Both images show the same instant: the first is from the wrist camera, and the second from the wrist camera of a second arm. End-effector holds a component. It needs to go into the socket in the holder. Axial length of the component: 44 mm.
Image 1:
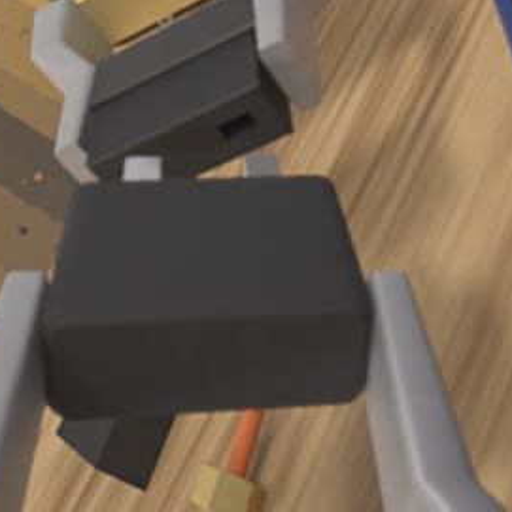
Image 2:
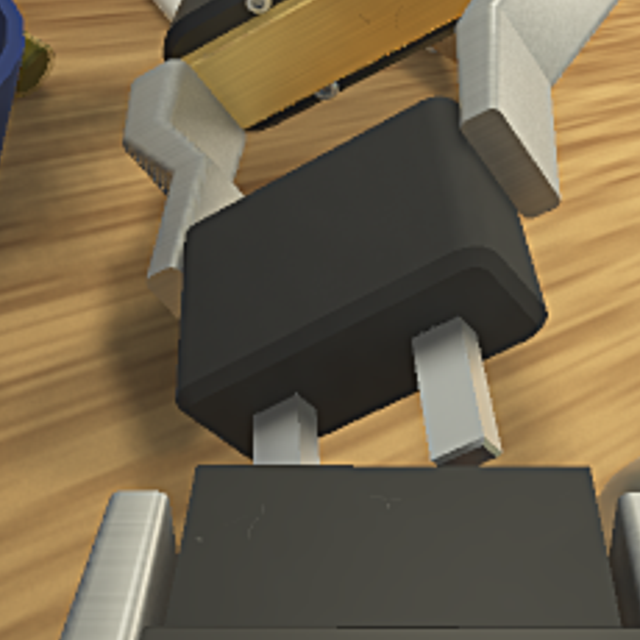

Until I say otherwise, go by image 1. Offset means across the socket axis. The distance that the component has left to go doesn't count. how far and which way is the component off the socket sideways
2.6 mm right
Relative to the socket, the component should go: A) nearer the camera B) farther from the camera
A
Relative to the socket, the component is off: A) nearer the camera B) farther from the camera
B
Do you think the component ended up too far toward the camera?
No
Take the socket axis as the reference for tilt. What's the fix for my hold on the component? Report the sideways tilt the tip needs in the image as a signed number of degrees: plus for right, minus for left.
2°
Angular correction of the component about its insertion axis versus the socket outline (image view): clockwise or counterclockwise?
counterclockwise
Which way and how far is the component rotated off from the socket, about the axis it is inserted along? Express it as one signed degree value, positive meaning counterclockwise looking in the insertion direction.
-32°
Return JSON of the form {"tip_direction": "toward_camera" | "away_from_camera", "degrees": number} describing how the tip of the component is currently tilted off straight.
{"tip_direction": "away_from_camera", "degrees": 10}
